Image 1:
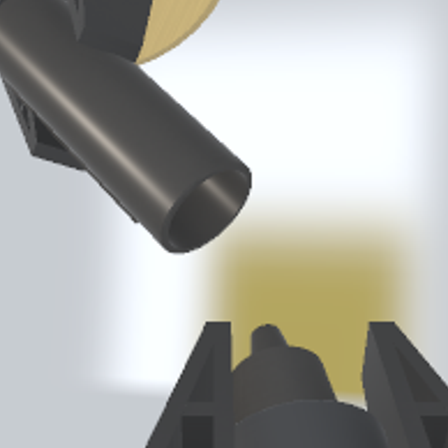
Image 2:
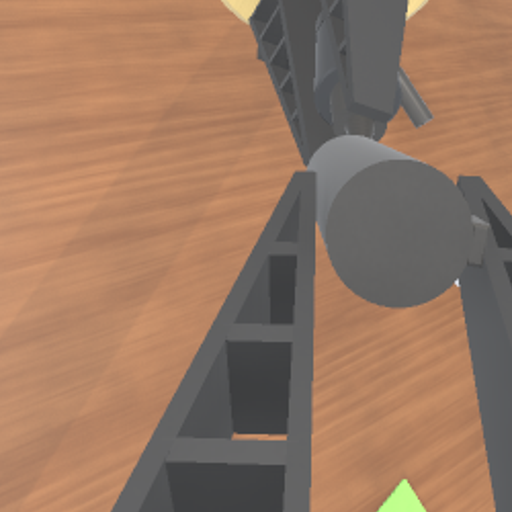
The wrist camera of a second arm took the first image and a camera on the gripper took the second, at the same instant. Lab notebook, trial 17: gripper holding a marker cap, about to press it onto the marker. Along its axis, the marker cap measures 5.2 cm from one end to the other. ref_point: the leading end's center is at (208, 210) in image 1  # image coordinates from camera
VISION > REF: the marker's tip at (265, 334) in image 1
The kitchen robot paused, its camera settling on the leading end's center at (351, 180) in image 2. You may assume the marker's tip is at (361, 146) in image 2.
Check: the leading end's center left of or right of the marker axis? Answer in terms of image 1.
left

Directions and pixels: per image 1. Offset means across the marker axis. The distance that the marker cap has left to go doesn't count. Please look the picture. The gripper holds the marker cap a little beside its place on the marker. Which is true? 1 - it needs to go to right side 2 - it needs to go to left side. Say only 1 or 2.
1

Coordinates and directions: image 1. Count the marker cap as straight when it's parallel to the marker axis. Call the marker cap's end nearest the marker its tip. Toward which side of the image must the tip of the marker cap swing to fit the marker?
Left

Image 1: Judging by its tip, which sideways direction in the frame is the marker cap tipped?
Right

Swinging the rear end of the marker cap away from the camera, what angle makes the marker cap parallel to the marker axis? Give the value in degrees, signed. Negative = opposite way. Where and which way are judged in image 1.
+19

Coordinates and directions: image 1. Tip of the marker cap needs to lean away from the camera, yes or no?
No

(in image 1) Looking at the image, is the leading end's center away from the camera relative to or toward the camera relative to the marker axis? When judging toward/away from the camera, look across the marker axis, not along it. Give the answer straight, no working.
toward
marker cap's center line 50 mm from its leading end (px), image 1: (33, 37)
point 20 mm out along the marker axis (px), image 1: (241, 239)
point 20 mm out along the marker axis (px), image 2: (365, 207)
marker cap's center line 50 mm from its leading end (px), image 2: (397, 230)
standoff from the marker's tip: 20.4 mm
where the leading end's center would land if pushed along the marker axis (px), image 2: (348, 119)
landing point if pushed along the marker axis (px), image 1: (229, 307)

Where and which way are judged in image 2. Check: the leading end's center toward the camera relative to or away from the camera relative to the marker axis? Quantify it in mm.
toward, 7.6 mm
